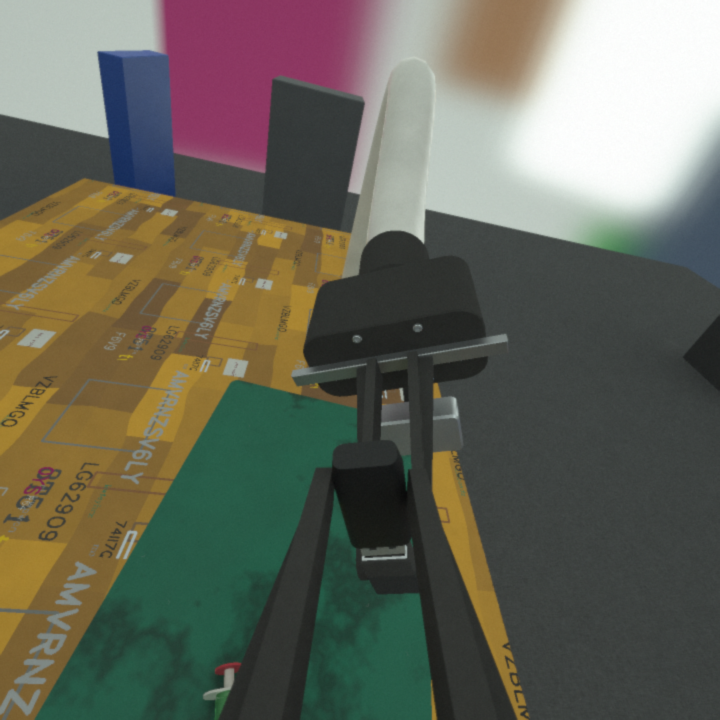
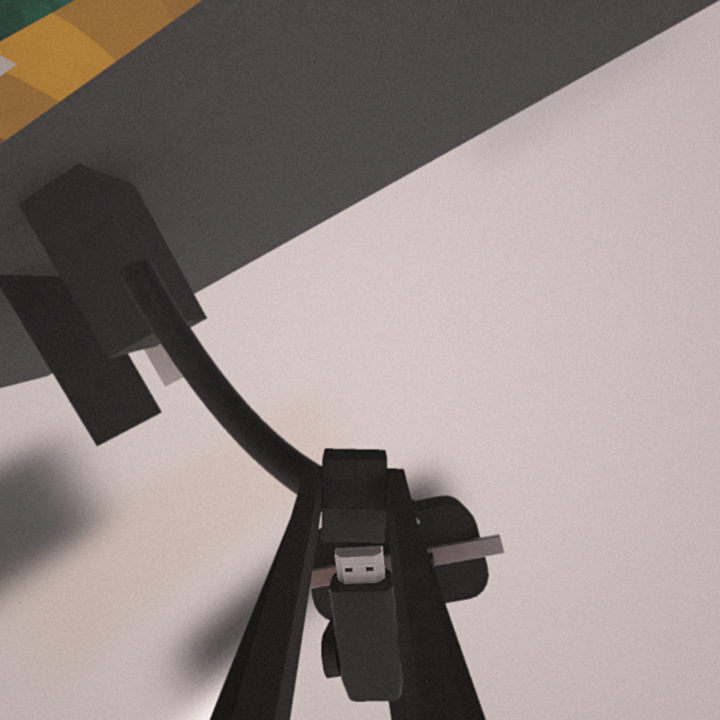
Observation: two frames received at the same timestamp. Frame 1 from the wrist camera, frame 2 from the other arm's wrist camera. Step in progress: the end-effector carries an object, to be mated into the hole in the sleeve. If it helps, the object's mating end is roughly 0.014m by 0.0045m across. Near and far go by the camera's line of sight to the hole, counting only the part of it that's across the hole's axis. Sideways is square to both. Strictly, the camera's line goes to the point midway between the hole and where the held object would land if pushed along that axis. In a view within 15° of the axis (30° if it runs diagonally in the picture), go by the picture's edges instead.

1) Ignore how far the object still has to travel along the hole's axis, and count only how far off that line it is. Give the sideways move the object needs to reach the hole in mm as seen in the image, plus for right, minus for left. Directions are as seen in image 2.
-1.6 mm
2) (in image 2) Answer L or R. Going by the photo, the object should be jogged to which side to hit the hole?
L
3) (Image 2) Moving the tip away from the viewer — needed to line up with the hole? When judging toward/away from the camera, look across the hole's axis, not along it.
No
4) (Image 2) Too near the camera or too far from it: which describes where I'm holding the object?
Too far from it.
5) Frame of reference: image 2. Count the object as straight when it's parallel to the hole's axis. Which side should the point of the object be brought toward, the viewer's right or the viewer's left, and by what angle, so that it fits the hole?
The viewer's right, 7.5°
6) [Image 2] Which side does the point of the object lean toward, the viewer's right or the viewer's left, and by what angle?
The viewer's left, 7.5°
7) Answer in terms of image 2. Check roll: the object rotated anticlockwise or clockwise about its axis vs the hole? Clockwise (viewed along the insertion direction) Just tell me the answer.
Anticlockwise
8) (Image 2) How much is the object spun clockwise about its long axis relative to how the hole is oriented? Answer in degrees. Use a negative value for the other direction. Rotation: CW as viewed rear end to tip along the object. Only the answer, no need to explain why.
-4.8
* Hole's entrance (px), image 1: (384, 550)
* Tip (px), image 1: (383, 548)
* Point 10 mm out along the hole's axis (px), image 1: (377, 534)
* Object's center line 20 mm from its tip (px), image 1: (376, 513)
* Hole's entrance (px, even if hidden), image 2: (353, 534)
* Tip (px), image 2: (358, 551)
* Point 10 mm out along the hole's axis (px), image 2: (352, 566)
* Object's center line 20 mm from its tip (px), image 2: (365, 611)
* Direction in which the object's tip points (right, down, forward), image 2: [-0.11, -0.98, -0.15]
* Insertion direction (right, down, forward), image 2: [0.02, -0.99, -0.15]
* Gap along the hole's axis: 7.4 mm
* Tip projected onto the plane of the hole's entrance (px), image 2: (358, 527)
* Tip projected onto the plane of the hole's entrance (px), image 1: (388, 559)
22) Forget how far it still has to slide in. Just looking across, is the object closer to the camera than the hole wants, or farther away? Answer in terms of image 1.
closer
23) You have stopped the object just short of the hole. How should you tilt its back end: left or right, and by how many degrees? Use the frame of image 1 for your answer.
Left, 6.8°
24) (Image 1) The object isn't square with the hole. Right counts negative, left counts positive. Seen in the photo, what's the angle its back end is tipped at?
-6.8°
